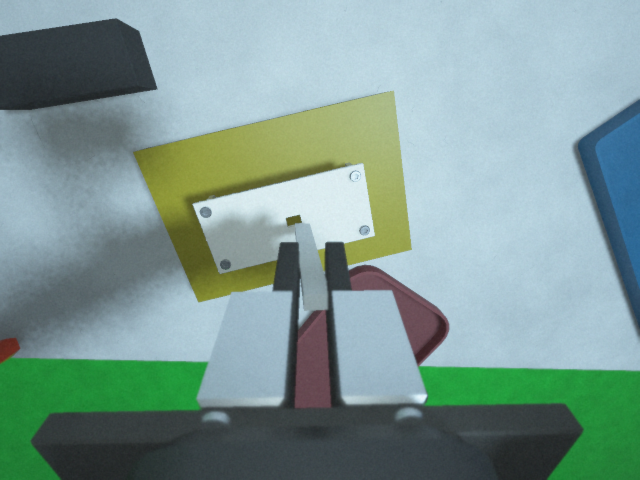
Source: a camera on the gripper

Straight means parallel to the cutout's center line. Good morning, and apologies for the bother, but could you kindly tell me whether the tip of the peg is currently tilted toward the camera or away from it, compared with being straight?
Away
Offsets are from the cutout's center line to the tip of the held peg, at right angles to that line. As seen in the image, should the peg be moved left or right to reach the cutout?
Left
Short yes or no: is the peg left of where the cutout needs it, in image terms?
No
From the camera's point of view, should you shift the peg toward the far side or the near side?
The near side
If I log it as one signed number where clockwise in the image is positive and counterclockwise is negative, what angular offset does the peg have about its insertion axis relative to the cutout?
13°
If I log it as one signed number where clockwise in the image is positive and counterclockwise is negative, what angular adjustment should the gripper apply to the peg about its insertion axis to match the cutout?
-13°
